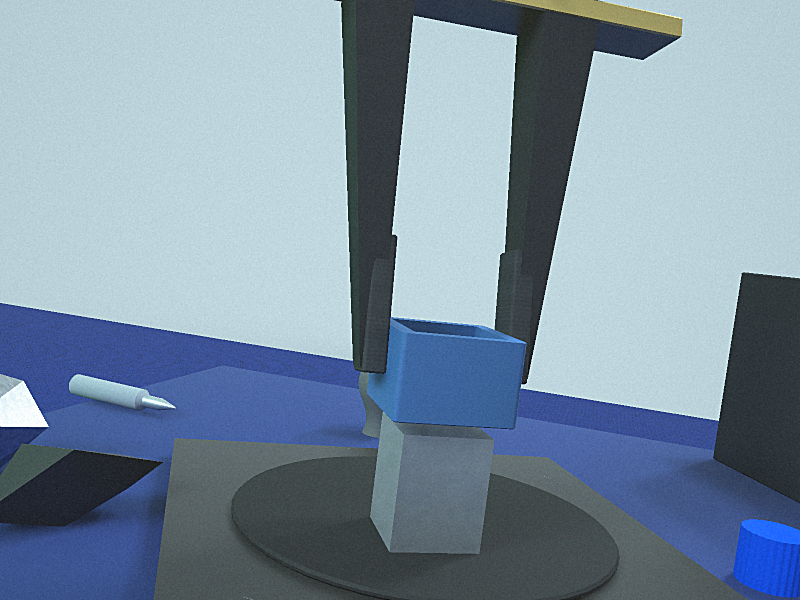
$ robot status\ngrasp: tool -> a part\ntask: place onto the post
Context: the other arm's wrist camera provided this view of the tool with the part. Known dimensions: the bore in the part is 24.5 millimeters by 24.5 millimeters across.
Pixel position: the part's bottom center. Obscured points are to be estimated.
(437, 410)
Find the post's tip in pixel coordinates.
(436, 424)
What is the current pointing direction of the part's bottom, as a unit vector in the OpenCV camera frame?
[-0.12, 0.99, 0.08]
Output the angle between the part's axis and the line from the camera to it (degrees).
78 degrees
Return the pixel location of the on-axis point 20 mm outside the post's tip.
(445, 350)
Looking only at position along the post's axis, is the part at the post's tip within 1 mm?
no
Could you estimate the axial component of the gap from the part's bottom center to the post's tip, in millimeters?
3.9 mm
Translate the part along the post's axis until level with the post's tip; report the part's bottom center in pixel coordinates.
(435, 424)
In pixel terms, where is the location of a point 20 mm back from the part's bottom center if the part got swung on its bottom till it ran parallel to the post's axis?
(446, 335)
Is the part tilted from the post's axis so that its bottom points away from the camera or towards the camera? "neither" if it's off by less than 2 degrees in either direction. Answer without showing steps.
neither
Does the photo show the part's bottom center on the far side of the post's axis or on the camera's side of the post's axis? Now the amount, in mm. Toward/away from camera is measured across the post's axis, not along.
far side, 0.1 mm
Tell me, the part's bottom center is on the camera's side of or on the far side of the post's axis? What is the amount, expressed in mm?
far side, 0.1 mm
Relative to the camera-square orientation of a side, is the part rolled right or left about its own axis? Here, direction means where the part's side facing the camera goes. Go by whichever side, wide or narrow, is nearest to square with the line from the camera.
right
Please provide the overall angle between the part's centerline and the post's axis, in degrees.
0 degrees
